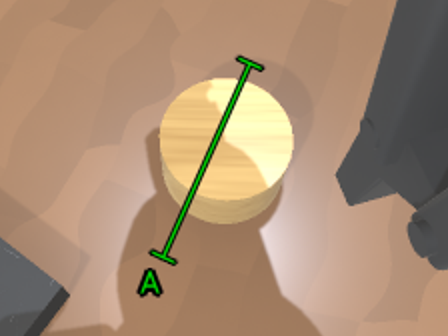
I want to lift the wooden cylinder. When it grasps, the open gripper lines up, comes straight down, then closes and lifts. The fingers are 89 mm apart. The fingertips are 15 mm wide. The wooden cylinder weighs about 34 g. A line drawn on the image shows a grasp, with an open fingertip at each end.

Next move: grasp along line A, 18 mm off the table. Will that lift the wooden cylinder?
Yes.
